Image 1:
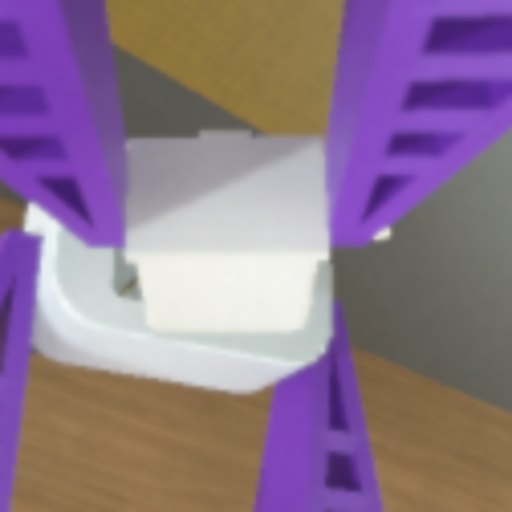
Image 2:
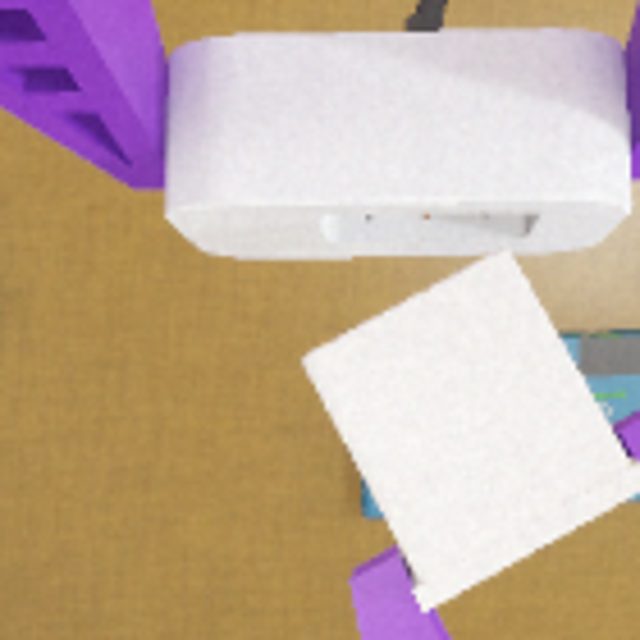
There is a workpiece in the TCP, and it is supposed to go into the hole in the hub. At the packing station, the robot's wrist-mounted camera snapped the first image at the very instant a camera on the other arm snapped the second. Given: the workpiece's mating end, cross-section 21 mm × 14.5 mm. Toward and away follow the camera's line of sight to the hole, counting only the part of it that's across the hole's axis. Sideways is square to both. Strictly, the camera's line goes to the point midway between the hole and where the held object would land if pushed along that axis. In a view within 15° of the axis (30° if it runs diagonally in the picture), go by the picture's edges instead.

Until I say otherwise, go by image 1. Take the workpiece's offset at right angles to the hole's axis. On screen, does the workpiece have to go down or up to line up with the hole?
Up

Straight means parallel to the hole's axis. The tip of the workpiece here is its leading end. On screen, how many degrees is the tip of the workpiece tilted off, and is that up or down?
20.1°, down

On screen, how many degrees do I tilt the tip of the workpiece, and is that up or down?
20.1°, up

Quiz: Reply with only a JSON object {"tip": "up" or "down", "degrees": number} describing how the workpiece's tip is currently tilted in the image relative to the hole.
{"tip": "down", "degrees": 20.1}

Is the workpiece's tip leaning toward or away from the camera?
It's leaning away from the camera.

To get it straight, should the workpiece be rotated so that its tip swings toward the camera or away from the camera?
Toward the camera
